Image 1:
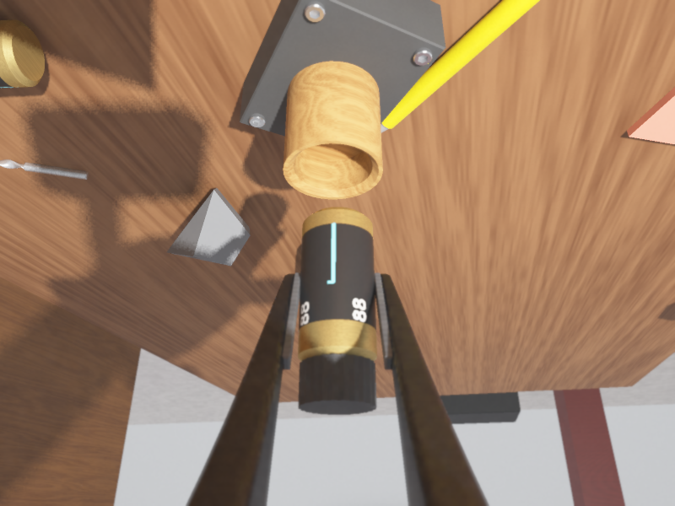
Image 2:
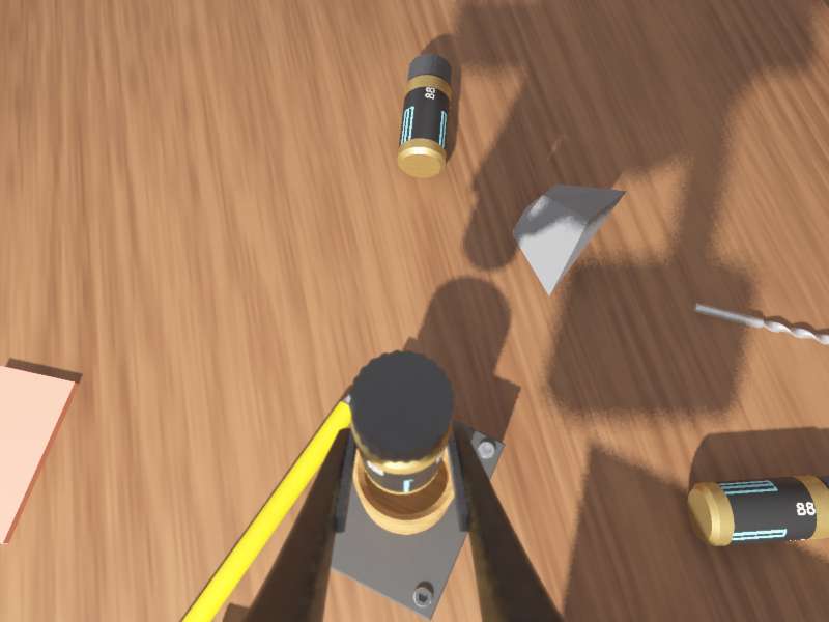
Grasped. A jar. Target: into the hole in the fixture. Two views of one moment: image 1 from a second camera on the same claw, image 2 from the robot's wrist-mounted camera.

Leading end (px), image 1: (337,222)
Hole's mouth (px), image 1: (333,172)
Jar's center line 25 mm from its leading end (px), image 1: (337,294)
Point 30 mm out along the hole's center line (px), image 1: (332,252)
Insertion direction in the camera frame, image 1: [0.00, -0.89, 0.45]
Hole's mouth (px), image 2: (406,468)
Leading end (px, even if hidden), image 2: (401,454)
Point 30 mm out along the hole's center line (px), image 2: (407,449)
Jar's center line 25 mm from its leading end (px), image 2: (401,435)
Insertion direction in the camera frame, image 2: [-0.02, 0.40, 0.92]
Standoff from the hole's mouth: 0.0189 m
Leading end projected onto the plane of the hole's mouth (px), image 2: (401,466)
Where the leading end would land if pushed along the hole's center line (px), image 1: (337,173)
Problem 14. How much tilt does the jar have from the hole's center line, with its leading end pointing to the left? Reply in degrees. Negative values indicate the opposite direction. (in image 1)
0.0
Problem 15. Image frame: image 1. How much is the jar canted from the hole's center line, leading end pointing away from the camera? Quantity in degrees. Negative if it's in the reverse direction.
+0.3
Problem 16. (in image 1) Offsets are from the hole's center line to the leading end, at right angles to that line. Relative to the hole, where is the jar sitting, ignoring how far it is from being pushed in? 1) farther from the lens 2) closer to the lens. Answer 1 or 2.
1
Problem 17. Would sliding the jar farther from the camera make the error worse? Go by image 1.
Yes
